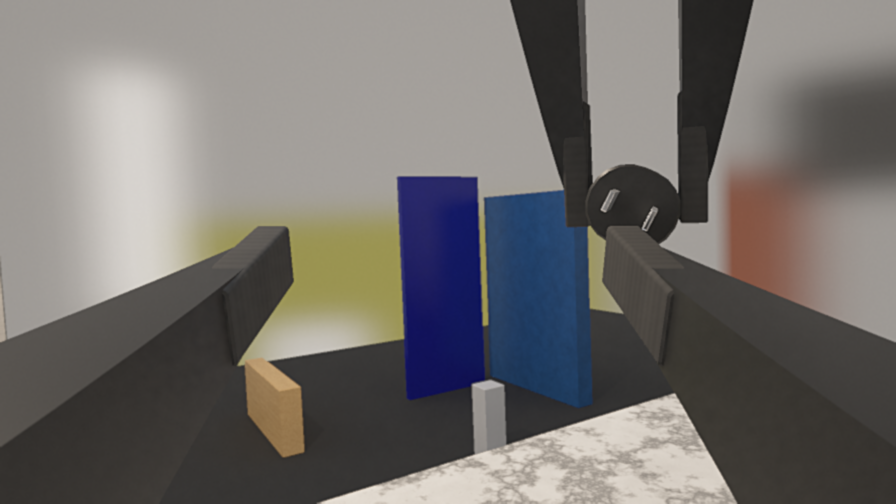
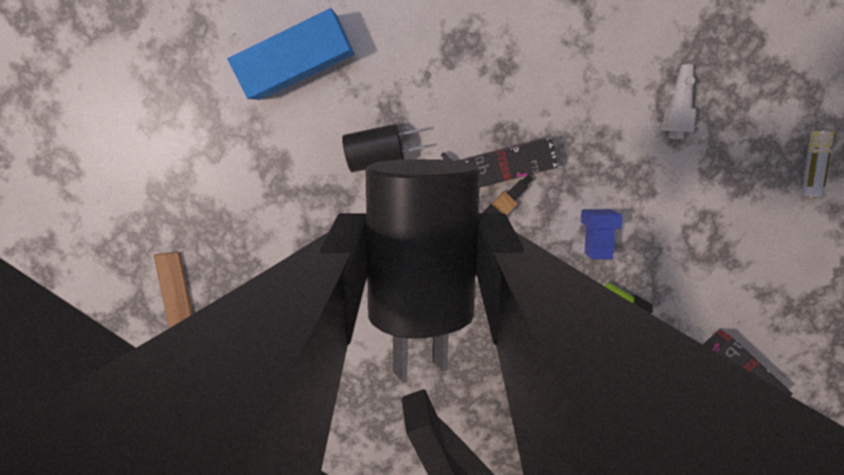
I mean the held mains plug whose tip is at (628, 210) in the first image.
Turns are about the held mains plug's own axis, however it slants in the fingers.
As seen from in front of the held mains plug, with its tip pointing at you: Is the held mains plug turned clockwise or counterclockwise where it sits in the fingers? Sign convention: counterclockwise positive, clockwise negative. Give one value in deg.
-28
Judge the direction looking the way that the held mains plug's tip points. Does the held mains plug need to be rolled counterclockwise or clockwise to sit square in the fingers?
Clockwise
